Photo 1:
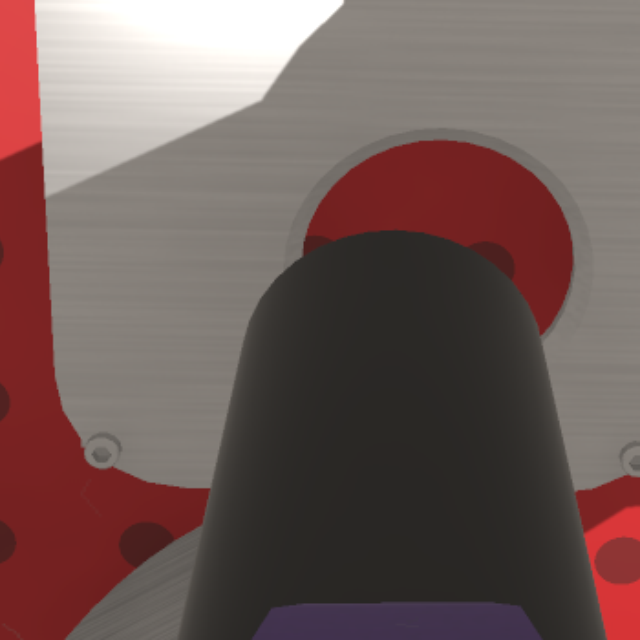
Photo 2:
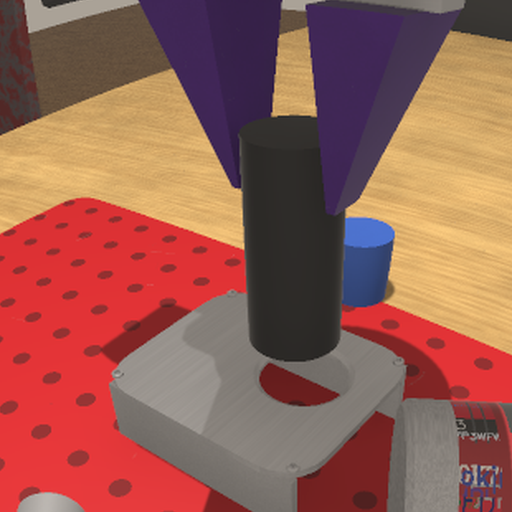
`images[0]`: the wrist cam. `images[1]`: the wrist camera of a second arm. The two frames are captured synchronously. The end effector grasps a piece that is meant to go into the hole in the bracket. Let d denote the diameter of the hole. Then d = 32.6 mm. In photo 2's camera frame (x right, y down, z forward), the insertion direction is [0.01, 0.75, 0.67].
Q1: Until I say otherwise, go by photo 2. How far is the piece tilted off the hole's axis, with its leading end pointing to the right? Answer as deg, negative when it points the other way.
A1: 0.0
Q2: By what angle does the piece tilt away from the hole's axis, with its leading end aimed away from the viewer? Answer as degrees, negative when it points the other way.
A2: 0.0
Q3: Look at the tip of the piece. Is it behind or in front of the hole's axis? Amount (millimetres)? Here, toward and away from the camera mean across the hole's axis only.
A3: in front, 4.3 mm
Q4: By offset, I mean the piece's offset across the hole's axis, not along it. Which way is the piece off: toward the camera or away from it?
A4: Toward the camera, 4.3 mm.
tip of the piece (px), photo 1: [392, 368]
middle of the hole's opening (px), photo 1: [438, 273]
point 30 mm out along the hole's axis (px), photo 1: [450, 430]
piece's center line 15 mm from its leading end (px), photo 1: [392, 463]
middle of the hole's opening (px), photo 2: [304, 373]
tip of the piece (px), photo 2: [294, 334]
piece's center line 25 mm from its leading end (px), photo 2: [294, 269]
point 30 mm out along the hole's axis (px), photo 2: [304, 302]
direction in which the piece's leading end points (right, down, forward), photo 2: [0.01, 0.75, 0.67]
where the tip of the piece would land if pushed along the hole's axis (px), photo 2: [294, 380]
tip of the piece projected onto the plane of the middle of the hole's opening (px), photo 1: [392, 271]
